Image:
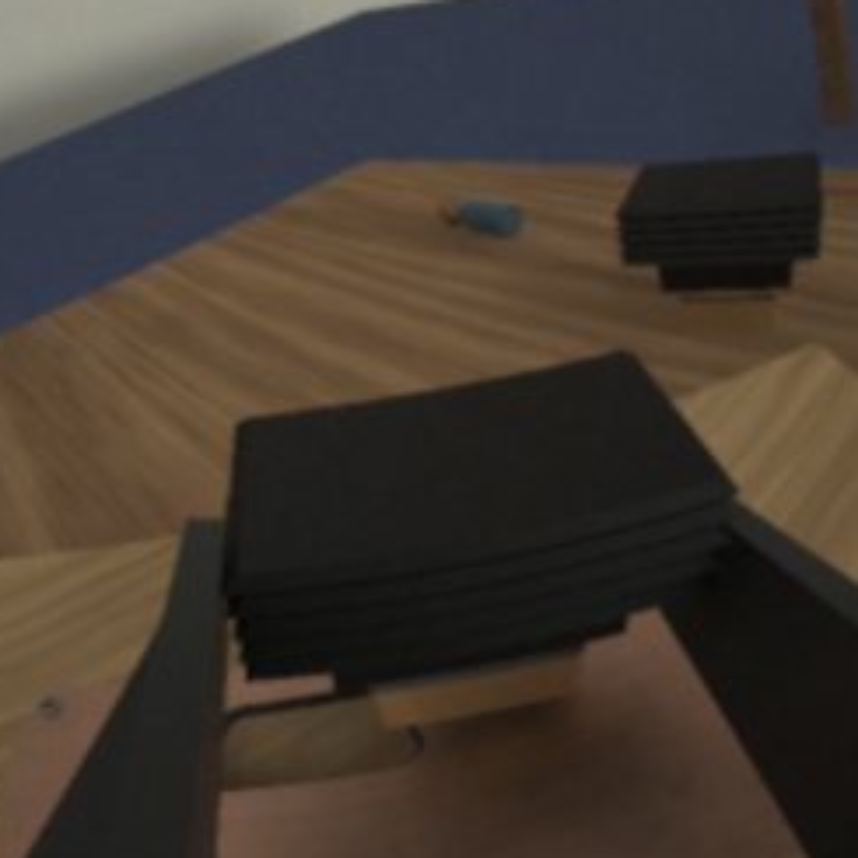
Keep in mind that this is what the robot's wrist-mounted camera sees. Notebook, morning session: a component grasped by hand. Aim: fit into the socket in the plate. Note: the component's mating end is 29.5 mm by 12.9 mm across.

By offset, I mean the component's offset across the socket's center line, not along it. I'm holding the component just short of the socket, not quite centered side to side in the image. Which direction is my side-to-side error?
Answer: Rightward.
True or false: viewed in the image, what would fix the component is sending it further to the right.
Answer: False
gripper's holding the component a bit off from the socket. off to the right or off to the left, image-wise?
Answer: to the right
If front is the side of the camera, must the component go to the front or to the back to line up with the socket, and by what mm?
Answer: To the back, 4.2 mm.
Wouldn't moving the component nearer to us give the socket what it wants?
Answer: No
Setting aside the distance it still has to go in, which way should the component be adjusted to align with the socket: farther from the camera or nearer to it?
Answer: Farther
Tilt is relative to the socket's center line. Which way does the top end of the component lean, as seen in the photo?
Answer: Right
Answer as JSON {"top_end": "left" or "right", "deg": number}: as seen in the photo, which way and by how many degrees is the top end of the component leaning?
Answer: {"top_end": "right", "deg": 7}
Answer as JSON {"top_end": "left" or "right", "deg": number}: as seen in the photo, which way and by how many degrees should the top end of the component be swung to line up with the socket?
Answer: {"top_end": "left", "deg": 7}
